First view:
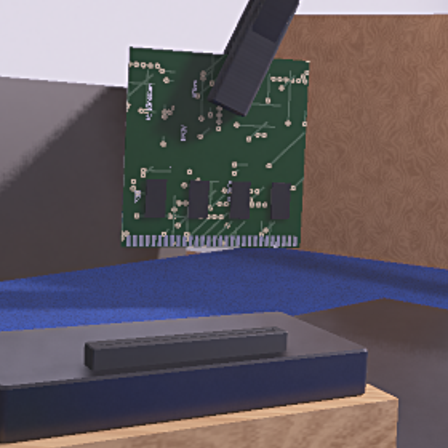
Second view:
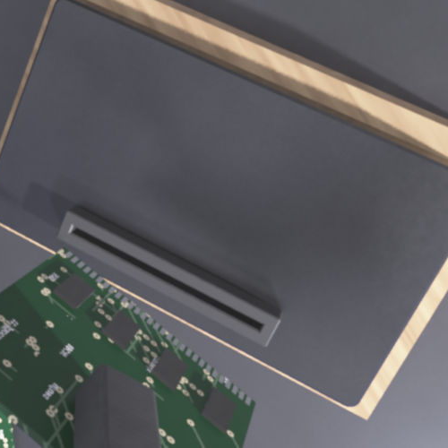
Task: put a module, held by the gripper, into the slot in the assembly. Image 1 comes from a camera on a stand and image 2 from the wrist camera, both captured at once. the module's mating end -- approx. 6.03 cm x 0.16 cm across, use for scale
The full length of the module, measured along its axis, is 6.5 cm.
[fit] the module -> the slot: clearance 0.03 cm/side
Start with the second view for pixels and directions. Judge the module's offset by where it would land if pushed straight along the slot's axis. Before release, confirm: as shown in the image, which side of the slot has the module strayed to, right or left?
Right

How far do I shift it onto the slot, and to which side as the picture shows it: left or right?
5.7 mm to the left

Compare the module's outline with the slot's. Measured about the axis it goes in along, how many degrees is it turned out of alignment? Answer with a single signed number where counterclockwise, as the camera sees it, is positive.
-12.2 degrees

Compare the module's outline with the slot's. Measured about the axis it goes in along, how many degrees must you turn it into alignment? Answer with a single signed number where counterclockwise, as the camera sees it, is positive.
+12.2 degrees

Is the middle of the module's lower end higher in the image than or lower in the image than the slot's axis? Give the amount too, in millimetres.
Lower, 2.7 mm

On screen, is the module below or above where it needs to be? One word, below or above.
below

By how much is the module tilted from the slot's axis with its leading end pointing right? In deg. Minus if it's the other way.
0.0
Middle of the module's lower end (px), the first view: [213, 247]
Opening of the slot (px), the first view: [191, 336]
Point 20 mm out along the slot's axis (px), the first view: [193, 277]
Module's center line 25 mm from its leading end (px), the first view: [216, 173]
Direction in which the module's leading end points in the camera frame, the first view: [-0.06, 1.00, 0.04]
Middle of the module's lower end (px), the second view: [156, 324]
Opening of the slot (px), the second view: [163, 277]
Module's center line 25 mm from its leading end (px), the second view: [127, 364]
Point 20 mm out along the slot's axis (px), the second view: [145, 299]
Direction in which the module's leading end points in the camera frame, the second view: [0.33, -0.21, 0.92]
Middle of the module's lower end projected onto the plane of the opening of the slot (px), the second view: [182, 288]
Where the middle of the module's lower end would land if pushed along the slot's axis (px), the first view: [209, 335]
